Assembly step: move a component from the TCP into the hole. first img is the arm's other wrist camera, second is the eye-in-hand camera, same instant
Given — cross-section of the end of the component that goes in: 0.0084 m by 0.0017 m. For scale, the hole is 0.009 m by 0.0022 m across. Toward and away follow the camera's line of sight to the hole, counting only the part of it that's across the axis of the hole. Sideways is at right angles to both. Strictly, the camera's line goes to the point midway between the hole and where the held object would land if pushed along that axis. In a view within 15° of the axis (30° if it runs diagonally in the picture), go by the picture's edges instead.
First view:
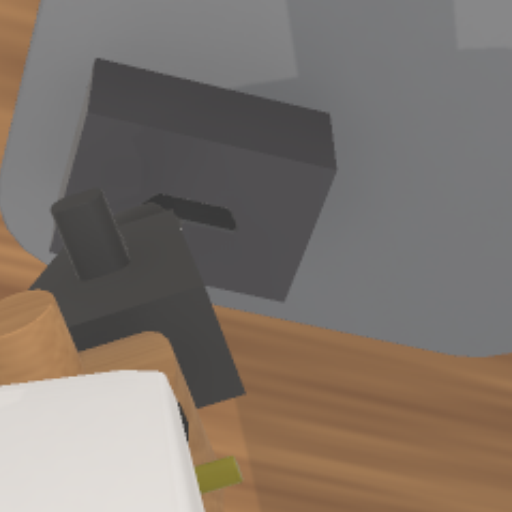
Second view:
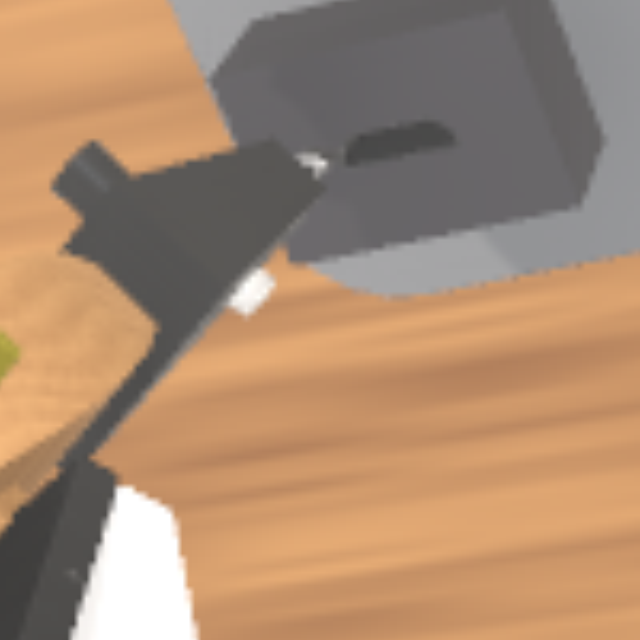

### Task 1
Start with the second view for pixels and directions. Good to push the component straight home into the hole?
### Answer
No. Tilt the component's tail end 13 deg to the right and 6 deg further from the camera, pivoting on its tip. Turn it 35 deg clockwise, as seen from its tail end. Shift the component 3.6 mm to the right and 3.5 mm nearer to the camera. Then guide it straight in.
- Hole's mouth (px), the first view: (190, 212)
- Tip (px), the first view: (136, 211)
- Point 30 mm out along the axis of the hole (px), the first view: (183, 471)
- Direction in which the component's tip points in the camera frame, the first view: [-0.01, -0.31, 0.95]
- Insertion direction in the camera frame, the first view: [-0.01, -0.53, 0.85]
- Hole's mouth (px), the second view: (394, 143)
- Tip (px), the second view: (319, 169)
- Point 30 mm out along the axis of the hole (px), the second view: (241, 420)
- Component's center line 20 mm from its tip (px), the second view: (166, 280)
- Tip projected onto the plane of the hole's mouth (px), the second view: (328, 154)
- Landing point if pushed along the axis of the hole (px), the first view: (137, 197)
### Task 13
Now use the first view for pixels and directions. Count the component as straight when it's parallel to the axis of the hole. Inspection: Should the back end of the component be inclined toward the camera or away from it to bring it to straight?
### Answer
The back end should be inclined 14° away from the camera.
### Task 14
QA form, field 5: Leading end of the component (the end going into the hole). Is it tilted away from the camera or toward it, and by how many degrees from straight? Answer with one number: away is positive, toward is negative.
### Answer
14°
